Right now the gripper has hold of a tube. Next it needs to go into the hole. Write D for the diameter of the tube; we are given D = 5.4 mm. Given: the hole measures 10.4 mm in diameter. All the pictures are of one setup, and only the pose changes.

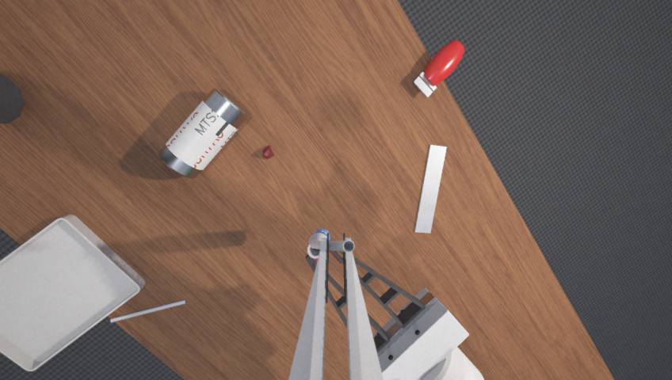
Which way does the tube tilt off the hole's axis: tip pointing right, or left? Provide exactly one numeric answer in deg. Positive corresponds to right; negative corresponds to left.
-12.9
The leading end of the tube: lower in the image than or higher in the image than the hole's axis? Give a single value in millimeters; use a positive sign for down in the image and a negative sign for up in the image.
-8.0
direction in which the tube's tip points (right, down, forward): [-0.22, 0.18, 0.96]

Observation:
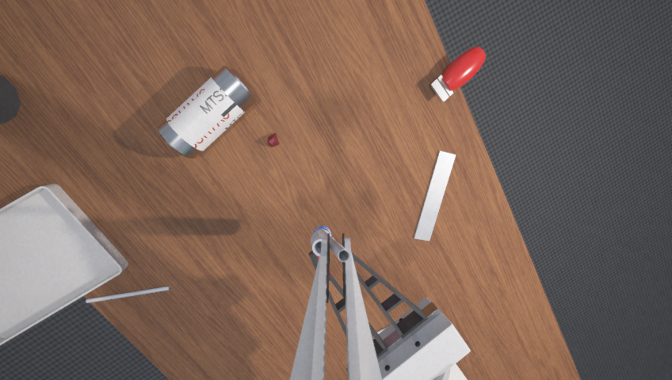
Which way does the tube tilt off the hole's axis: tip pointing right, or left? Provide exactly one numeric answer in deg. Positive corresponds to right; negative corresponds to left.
-6.0
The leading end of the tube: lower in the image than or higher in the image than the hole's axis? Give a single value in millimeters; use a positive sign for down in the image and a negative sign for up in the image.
-13.6
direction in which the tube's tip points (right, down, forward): [-0.14, 0.04, 0.99]

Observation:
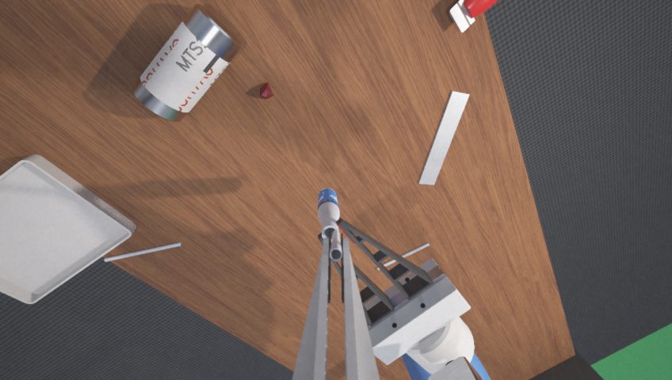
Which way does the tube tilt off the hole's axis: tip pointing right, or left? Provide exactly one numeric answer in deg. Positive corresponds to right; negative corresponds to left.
1.1
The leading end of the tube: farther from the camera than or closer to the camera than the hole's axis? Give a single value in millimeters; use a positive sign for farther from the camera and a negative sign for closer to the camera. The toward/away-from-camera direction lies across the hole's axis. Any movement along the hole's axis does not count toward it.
-0.1
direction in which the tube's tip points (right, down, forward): [0.00, 0.06, 1.00]

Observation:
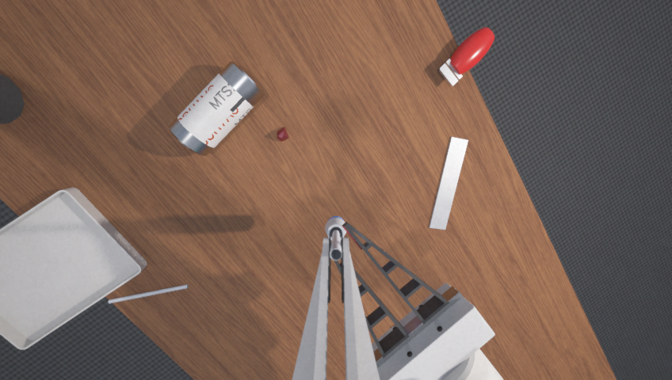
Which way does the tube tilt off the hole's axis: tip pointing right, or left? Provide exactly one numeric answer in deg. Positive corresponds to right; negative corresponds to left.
0.0
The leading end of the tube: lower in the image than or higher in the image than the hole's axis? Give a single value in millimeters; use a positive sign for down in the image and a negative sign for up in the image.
0.0
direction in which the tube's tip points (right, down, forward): [0.00, 0.06, 1.00]
